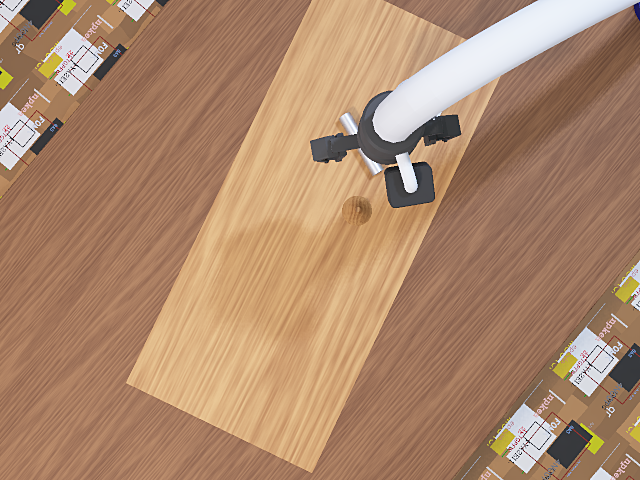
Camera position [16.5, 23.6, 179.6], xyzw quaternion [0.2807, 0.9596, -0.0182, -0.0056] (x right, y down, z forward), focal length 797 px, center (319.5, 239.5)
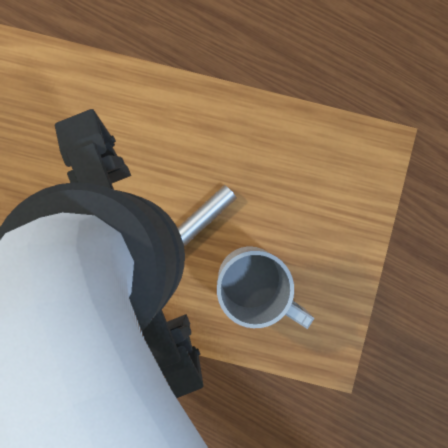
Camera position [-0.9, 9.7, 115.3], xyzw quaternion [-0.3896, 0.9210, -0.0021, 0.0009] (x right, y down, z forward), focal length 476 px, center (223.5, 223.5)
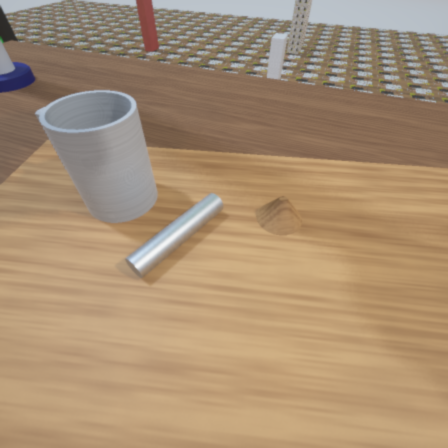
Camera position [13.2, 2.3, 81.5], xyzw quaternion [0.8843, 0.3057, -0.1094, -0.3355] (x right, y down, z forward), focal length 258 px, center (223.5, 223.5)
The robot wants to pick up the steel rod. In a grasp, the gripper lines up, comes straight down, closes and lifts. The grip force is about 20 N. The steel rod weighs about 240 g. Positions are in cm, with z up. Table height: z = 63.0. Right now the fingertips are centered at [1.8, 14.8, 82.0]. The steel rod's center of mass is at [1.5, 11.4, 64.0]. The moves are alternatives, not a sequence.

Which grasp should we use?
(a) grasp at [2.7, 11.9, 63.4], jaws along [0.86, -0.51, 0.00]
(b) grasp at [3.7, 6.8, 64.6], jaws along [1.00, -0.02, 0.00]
(a)

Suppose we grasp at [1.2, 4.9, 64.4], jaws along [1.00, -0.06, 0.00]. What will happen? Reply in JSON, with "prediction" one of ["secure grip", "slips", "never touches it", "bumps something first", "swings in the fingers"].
{"prediction": "never touches it"}

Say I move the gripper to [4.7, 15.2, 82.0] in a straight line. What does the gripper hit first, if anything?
Nothing

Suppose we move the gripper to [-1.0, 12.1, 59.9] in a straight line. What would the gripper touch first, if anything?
The mug

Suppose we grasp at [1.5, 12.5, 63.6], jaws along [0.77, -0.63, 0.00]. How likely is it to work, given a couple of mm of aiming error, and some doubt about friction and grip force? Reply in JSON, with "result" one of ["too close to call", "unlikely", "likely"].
{"result": "likely"}

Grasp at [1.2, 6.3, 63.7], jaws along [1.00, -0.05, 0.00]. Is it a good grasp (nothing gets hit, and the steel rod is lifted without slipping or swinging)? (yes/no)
yes

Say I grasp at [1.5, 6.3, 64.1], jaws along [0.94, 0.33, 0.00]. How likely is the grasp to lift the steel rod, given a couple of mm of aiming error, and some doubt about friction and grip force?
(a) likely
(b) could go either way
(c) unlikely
b

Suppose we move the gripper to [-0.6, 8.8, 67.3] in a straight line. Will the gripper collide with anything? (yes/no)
yes

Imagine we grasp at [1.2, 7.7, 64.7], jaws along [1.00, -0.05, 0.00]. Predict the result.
A finger hits the mug on the way in.

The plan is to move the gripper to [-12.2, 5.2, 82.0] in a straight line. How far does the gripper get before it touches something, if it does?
All the way
